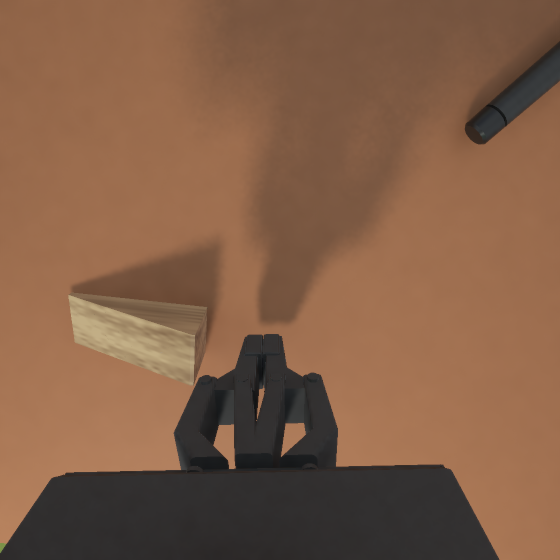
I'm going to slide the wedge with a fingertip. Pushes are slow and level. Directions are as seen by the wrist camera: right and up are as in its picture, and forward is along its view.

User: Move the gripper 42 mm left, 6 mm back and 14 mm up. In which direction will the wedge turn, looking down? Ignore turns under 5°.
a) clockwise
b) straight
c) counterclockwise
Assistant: c
